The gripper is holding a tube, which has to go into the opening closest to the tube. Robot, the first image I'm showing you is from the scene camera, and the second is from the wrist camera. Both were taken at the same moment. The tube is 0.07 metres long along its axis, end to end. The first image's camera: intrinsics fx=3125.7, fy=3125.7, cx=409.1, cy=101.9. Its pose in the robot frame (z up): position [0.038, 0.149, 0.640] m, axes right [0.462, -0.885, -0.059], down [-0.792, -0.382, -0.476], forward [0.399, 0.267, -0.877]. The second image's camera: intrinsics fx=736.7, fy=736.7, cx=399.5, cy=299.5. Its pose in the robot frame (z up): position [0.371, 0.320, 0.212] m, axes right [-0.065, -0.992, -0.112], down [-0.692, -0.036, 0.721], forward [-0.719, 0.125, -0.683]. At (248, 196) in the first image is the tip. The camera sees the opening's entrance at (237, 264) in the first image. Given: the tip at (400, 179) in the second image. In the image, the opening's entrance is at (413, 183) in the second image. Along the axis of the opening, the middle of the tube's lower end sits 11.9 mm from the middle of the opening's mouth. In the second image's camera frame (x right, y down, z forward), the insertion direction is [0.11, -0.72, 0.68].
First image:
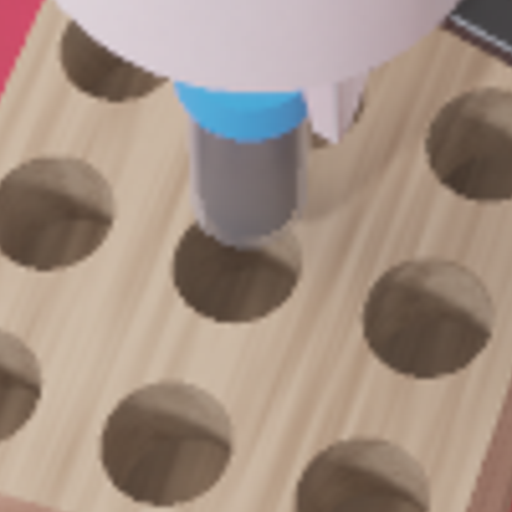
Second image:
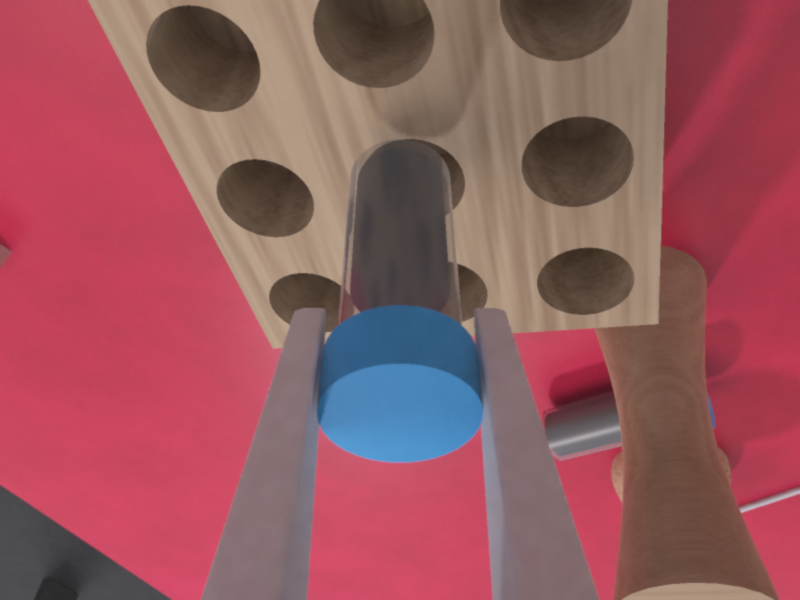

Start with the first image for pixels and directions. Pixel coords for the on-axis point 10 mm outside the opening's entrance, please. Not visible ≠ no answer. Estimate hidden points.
(231, 243)
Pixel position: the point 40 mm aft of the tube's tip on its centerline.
(249, 110)
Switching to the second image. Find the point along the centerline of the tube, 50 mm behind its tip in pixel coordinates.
(400, 333)
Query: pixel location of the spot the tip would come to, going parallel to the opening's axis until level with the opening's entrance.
(405, 150)
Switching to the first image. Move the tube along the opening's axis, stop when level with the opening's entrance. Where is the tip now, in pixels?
(254, 222)
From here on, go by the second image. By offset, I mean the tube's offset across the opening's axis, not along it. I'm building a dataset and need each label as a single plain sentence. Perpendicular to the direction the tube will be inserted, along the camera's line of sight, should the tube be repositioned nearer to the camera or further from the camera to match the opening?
It should be repositioned further from the camera.
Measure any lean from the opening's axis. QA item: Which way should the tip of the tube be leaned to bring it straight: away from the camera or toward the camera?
The tip should be leaned 2° toward the camera.
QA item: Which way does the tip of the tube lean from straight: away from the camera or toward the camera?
The tip leans 2° away from the camera.
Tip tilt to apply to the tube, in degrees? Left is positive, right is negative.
-6°
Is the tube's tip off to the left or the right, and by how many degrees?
The left, 6°
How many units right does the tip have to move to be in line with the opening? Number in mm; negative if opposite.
3
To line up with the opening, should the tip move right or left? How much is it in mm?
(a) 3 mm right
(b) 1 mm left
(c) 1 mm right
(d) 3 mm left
a
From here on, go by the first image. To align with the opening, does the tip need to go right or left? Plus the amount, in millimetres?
Left, 6 mm
